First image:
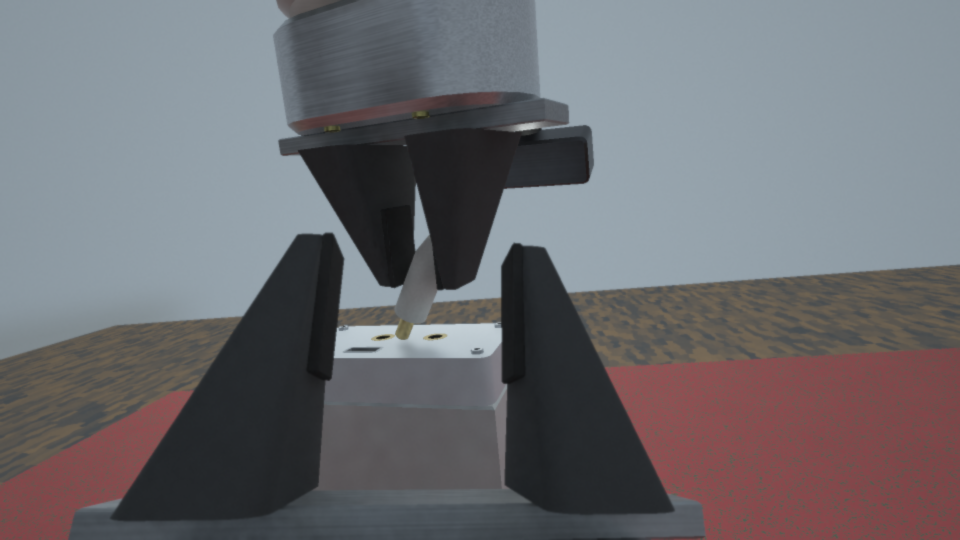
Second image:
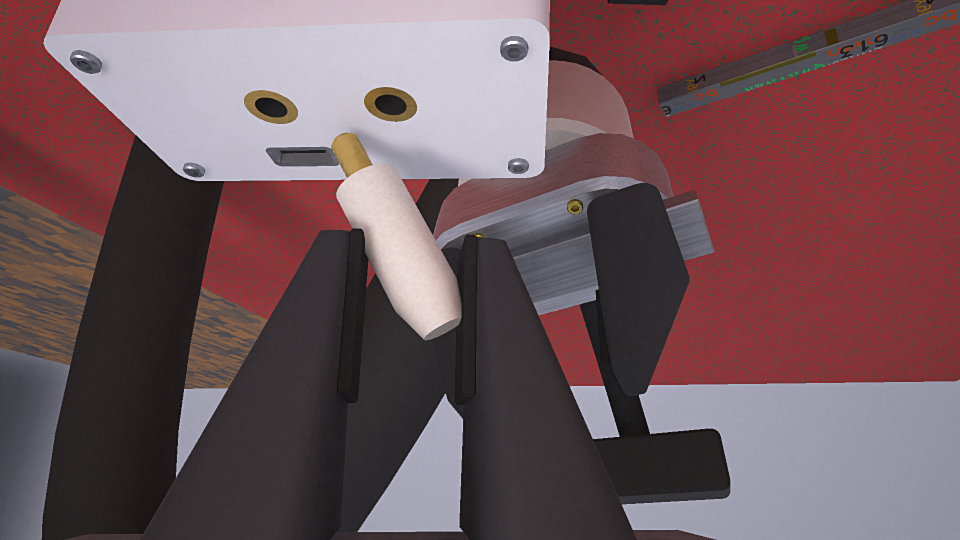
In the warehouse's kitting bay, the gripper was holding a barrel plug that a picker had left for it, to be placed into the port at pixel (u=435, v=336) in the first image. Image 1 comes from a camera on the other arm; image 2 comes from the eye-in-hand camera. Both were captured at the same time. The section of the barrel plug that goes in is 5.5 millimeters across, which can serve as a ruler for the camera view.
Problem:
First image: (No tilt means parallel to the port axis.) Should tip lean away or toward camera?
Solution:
toward
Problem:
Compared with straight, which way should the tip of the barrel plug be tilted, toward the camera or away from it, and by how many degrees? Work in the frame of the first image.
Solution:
Toward the camera, 21°
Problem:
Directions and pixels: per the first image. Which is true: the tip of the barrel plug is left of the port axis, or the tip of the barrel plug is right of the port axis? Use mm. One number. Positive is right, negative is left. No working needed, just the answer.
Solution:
-13
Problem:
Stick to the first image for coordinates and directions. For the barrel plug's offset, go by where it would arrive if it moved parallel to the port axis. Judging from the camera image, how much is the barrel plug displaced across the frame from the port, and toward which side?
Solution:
13 mm toward the left
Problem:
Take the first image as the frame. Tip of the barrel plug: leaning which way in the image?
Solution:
Left
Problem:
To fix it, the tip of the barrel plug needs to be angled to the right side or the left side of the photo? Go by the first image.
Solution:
It needs to be angled to the right side.
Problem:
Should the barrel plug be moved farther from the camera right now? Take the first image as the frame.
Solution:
Yes
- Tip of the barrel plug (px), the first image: (401, 336)
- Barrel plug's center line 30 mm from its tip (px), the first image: (427, 270)
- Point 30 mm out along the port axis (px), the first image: (427, 260)
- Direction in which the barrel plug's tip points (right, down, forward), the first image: [-0.37, 0.85, 0.38]
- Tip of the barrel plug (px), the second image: (342, 139)
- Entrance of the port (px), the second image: (390, 105)
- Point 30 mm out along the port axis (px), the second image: (372, 254)
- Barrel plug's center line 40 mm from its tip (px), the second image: (437, 316)
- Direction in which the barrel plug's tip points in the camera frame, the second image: [-0.48, -0.84, 0.25]
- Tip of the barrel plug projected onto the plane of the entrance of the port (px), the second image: (344, 130)
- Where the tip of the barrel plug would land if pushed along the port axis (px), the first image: (401, 342)
